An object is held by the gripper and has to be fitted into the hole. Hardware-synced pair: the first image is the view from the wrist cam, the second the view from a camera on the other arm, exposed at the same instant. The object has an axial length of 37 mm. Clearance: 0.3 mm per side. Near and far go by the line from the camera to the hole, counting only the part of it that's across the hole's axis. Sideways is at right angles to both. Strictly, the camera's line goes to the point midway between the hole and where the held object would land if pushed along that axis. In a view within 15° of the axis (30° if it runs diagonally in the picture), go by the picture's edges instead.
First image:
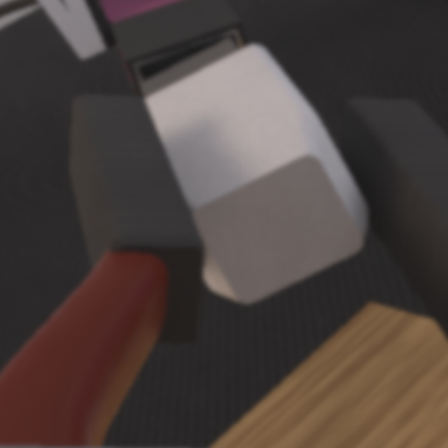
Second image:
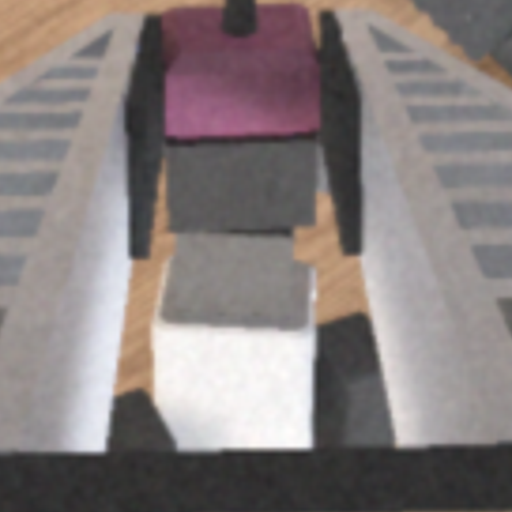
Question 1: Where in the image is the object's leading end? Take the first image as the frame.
(201, 89)

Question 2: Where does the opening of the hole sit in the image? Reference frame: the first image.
(196, 81)

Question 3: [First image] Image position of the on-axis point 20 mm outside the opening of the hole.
(237, 159)

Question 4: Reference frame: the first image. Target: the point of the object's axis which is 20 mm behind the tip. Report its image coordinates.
(236, 154)

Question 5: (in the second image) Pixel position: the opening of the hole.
(237, 194)

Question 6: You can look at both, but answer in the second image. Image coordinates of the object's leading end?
(237, 212)

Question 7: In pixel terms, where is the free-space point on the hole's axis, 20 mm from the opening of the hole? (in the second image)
(236, 318)

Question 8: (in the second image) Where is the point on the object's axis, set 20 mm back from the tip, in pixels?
(236, 347)

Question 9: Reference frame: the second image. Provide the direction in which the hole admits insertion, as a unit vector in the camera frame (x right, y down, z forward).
[0.01, -0.89, -0.46]

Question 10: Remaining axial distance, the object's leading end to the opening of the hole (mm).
3 mm

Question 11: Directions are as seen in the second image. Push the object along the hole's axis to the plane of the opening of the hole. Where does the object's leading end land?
(237, 194)

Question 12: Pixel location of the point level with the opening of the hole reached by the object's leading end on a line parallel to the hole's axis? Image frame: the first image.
(196, 80)

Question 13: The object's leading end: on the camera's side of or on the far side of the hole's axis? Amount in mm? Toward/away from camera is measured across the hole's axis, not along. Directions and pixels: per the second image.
0 mm

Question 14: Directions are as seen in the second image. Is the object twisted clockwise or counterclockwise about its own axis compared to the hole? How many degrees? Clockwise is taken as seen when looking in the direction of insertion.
9° counterclockwise

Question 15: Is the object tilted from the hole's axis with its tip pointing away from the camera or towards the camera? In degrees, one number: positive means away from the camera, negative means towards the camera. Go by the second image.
7

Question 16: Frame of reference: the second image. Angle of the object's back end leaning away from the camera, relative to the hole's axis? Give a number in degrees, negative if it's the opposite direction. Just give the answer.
-7
